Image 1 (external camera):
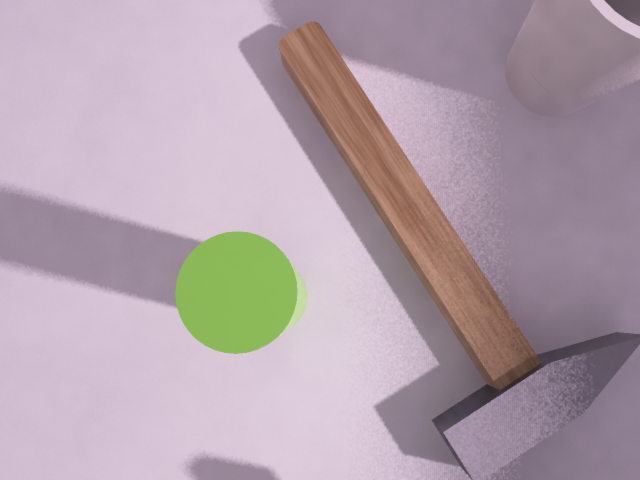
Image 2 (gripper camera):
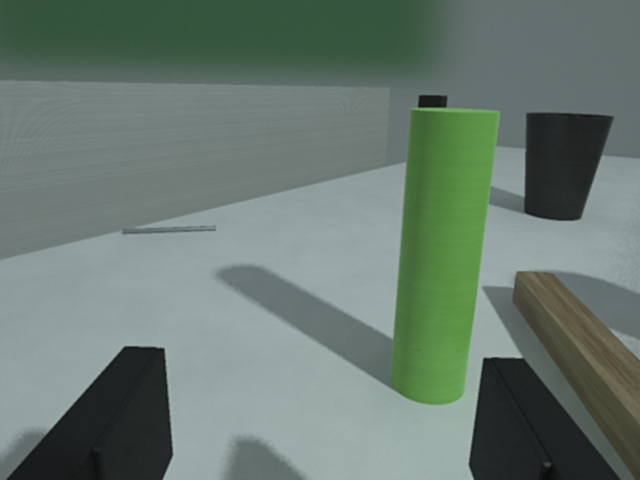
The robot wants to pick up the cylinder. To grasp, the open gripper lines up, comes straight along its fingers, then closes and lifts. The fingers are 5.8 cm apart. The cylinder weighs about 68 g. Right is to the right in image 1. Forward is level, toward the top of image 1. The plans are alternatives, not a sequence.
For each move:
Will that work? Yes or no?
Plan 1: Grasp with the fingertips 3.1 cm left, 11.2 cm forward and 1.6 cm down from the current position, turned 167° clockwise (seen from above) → No
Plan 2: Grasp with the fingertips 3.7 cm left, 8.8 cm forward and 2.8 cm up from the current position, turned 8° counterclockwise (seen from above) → No
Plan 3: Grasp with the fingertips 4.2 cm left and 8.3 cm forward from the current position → No
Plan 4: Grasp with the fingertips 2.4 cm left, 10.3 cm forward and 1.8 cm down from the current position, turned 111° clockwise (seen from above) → Yes
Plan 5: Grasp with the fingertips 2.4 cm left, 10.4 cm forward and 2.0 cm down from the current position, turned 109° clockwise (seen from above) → Yes
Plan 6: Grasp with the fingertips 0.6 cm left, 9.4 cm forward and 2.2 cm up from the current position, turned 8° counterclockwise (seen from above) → No
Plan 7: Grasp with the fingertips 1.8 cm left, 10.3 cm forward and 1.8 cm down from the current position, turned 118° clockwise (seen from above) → Yes
